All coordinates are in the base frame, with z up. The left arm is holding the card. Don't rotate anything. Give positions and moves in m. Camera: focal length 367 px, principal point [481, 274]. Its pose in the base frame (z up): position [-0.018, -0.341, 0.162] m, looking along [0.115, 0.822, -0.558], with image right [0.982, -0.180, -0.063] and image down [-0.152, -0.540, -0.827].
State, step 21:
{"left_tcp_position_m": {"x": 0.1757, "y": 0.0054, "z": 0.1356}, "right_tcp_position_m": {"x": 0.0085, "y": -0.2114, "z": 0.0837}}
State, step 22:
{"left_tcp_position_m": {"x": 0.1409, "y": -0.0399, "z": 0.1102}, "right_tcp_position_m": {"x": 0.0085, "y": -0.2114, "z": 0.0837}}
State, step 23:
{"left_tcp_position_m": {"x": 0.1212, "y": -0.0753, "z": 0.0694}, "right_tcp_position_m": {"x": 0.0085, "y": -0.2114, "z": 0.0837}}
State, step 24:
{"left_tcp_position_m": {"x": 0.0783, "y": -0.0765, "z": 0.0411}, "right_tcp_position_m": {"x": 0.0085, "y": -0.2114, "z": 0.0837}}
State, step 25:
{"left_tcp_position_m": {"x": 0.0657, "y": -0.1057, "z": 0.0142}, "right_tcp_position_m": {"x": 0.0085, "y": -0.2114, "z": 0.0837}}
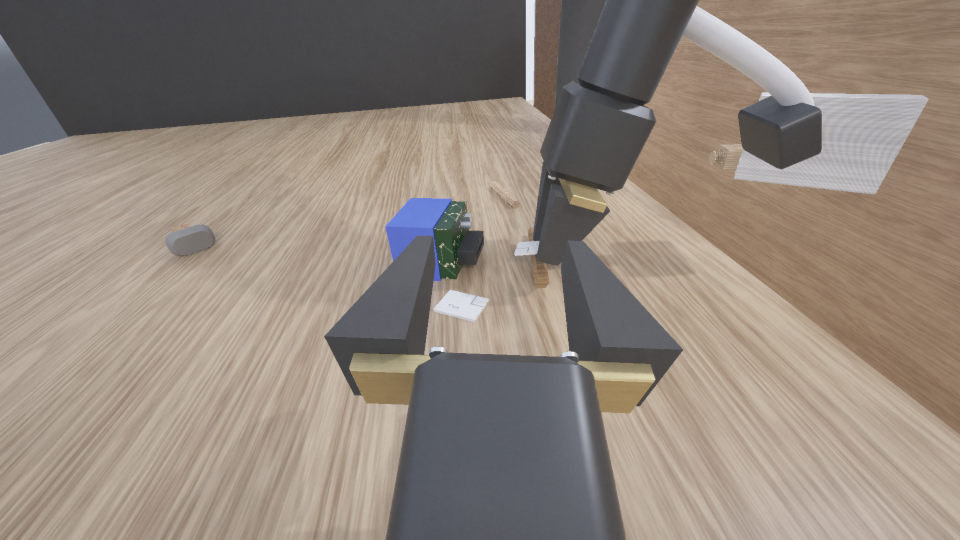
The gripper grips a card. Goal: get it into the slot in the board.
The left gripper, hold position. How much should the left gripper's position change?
{"x": 0.0000, "y": 0.0000, "z": 0.0000}
